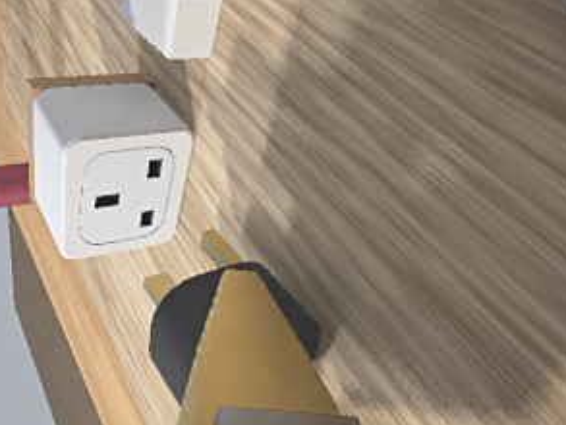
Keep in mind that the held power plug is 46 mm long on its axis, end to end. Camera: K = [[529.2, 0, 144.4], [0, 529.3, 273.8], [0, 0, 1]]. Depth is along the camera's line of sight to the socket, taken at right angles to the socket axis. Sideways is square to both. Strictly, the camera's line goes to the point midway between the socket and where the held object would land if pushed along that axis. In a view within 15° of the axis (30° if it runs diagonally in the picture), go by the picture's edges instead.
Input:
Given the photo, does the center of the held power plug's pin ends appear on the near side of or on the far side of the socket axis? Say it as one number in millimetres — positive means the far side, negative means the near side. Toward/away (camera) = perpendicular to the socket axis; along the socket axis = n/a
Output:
0.7
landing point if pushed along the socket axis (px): x=127, y=199
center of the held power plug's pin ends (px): x=175, y=272
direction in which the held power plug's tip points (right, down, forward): [-0.43, -0.62, 0.65]
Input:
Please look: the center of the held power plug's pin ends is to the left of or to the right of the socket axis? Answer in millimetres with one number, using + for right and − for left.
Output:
0.0
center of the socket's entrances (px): x=126, y=198
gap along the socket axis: 40.4 mm
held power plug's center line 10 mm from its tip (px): x=191, y=292
